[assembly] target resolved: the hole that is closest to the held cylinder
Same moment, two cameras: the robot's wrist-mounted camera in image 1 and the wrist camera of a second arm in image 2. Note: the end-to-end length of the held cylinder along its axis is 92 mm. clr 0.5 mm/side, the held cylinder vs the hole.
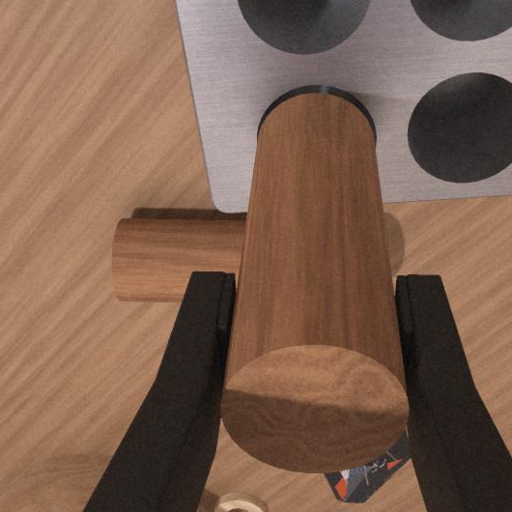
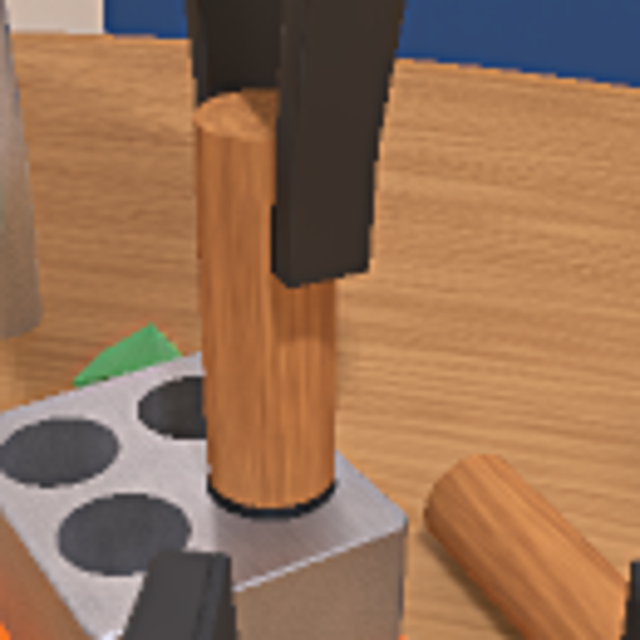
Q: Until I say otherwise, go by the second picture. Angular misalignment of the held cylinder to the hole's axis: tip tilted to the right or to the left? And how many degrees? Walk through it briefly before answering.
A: Tip at [271, 470]
50 mm back along its center line: [268, 287]
If it were straight, that would be at [269, 287]
The difference has a component of 0.7 px to the left
At about 4.51 px/mm, that's 0.7 / 4.51 = 0.2 mm
Its back end leans asin(0.2 / 50) = 0° that way
Final answer: 0°
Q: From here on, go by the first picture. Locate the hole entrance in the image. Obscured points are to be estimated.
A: [316, 141]
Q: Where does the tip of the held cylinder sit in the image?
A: [315, 147]
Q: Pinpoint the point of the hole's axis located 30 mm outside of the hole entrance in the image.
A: [315, 201]
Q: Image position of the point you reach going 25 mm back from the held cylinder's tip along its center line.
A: [315, 198]
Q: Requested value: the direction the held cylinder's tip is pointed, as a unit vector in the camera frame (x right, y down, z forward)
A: [0.03, -0.60, 0.80]
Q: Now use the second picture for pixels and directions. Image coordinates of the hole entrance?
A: [271, 481]
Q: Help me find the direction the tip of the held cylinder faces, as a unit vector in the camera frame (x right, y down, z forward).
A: [-0.03, 0.79, 0.61]
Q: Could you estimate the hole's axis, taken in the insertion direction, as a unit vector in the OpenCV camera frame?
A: [-0.03, 0.79, 0.61]
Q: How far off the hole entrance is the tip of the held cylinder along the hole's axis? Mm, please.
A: 3.5 mm
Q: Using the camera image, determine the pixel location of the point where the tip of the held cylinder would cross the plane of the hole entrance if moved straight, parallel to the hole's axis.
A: [271, 481]
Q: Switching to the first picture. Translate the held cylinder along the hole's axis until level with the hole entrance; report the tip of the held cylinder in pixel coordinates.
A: [315, 141]
